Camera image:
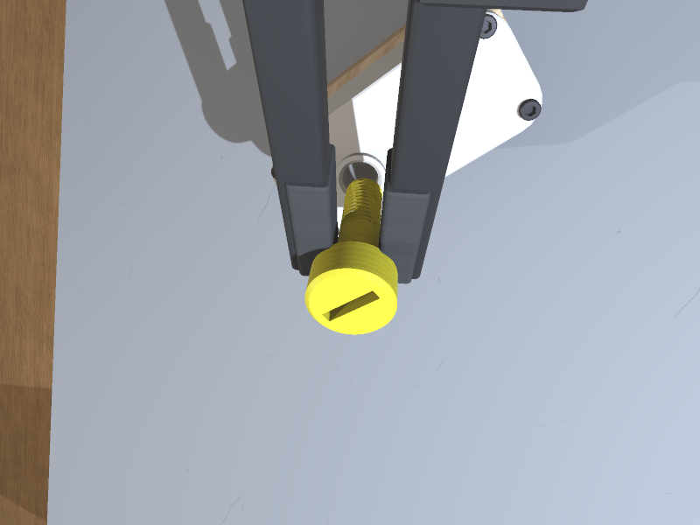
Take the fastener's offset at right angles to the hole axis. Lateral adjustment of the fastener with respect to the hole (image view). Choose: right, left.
Left
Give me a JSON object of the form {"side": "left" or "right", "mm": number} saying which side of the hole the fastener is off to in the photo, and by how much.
{"side": "right", "mm": 2}
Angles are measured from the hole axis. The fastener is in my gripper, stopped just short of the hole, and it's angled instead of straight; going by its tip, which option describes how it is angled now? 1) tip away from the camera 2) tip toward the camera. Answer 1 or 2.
2
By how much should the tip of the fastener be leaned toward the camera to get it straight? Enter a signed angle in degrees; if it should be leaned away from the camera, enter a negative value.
-6°
